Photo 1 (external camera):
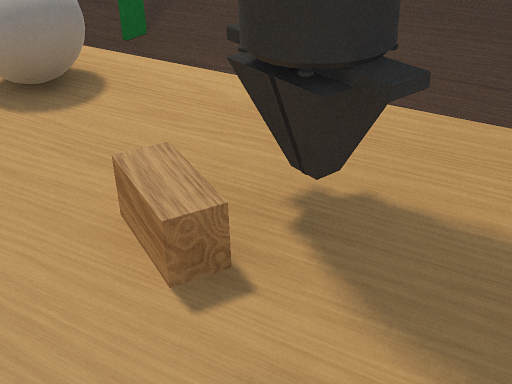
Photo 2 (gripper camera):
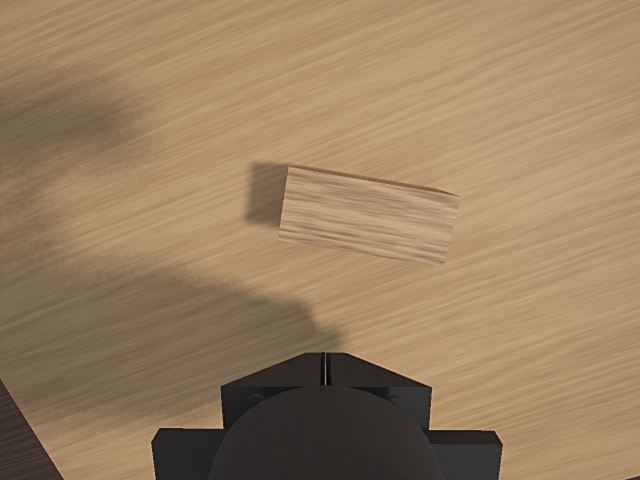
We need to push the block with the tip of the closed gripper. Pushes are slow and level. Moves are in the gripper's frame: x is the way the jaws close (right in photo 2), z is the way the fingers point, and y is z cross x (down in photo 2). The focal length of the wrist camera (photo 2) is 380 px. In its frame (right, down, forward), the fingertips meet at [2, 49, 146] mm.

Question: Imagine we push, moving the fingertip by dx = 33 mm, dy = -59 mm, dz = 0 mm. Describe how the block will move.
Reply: It slides, and turns counterclockwise by about 25° (seen from above).
